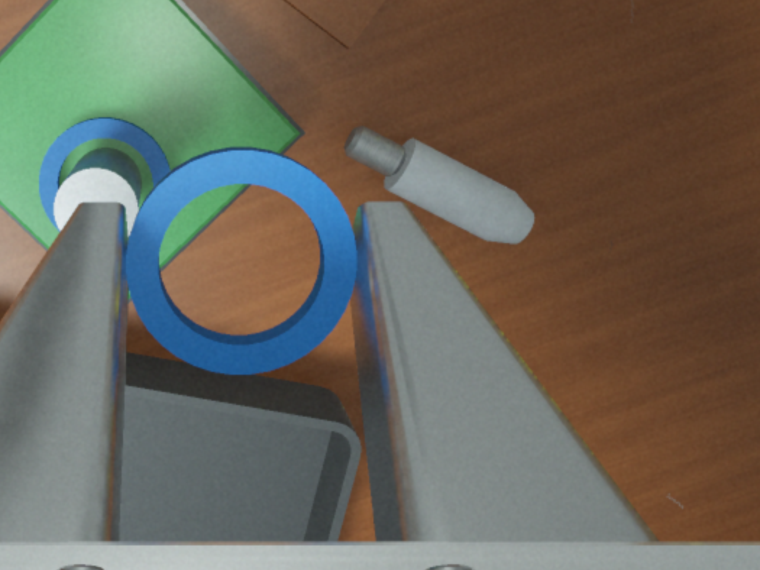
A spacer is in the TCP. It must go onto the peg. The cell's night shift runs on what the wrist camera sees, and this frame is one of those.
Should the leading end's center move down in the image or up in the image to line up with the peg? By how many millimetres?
4.0 mm down
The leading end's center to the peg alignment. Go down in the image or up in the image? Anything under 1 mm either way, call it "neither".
Down
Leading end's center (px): (239, 258)
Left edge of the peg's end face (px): (54, 210)
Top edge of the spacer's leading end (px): (241, 146)
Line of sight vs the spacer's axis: 13.9°
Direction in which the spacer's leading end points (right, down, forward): [0.00, -0.27, 0.96]
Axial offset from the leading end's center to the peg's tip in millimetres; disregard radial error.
Unclear from nearly end-on: probably 48 to 68 mm. A side view would help.
